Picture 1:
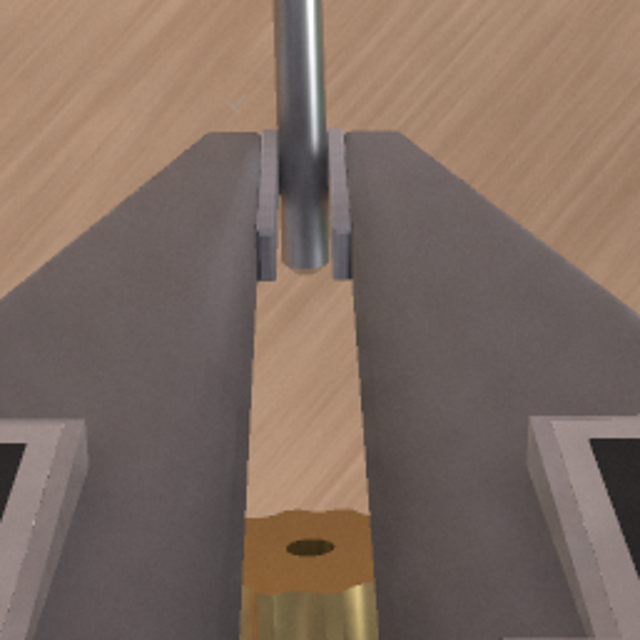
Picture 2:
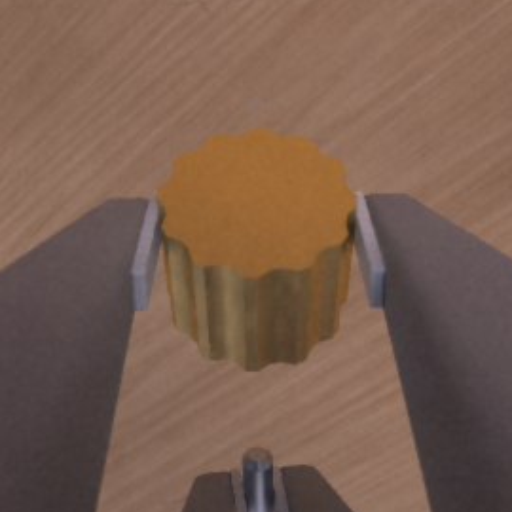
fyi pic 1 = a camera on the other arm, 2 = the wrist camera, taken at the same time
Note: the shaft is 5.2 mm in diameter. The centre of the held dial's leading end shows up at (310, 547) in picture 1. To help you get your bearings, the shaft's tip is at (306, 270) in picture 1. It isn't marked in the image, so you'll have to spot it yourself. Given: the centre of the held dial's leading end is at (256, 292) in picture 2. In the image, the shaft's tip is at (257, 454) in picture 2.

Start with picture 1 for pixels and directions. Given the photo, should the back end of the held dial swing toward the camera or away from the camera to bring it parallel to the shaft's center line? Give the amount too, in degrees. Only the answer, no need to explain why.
away, 14.6 degrees

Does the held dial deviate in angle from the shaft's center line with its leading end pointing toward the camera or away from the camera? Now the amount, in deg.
away, 14.6 degrees

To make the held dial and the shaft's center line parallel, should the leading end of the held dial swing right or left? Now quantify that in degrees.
right, 0.9 degrees

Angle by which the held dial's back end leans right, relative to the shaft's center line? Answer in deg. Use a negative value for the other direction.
0.9

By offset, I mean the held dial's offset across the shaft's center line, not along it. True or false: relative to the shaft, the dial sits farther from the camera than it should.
True

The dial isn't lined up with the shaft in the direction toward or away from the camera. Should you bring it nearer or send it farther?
Nearer
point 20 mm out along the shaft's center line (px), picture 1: (312, 445)
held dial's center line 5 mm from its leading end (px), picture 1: (312, 594)
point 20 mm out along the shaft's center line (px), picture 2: (255, 362)
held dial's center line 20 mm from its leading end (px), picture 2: (256, 201)
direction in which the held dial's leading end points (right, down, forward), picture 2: [0.03, 0.74, 0.67]
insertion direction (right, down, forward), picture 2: [0.03, 0.89, 0.46]
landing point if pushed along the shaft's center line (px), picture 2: (260, 448)
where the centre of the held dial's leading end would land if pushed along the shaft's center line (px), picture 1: (300, 266)

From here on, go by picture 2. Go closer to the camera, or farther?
Closer.

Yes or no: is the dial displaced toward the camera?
No
